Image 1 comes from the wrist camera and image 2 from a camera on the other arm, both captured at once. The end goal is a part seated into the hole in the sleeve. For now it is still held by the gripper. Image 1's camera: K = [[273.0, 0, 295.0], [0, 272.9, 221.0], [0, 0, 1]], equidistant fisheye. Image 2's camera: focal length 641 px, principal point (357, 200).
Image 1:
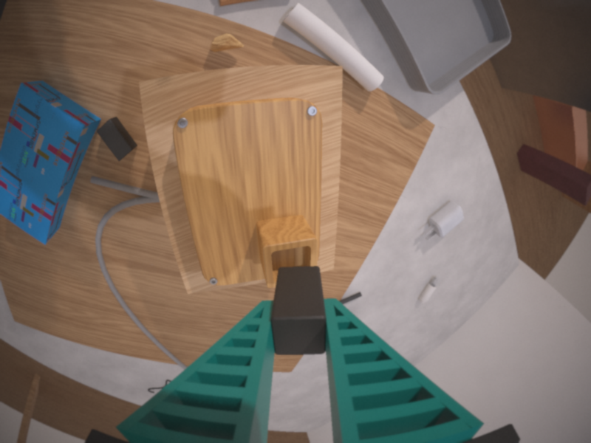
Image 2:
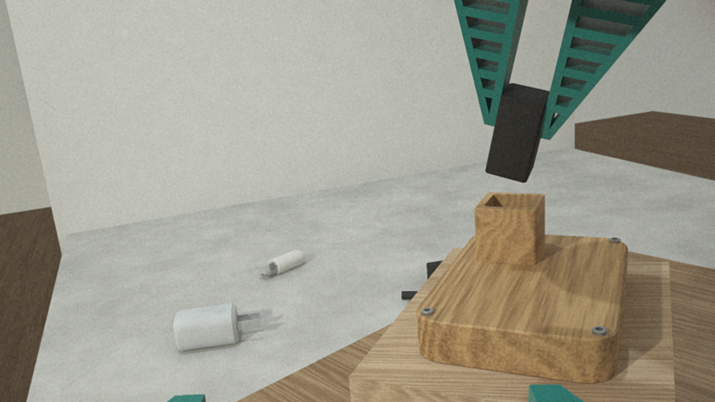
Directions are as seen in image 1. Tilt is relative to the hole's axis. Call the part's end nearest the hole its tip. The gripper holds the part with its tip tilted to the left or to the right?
The tip is tilted to the right.
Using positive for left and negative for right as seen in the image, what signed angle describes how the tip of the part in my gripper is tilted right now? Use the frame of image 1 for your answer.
-12°
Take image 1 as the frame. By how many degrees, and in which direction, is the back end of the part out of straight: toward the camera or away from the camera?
15°, toward the camera
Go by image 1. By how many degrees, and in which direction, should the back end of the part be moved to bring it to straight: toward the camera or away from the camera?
15°, away from the camera
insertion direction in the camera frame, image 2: [0.08, 0.96, 0.27]
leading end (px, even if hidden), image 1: (299, 283)
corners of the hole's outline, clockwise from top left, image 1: (270, 251), (311, 245), (310, 276), (273, 282)
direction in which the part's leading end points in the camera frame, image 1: [0.02, -0.32, 0.95]
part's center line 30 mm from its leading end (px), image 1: (299, 329)
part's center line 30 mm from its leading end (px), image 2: (524, 103)
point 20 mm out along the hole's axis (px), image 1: (303, 293)
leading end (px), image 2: (509, 169)
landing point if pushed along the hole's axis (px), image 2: (509, 200)
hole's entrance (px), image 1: (291, 264)
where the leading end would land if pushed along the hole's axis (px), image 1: (292, 264)
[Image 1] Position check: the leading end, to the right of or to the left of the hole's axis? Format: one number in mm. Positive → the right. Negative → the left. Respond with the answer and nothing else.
0.1
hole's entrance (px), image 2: (510, 200)
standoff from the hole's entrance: 13.4 mm
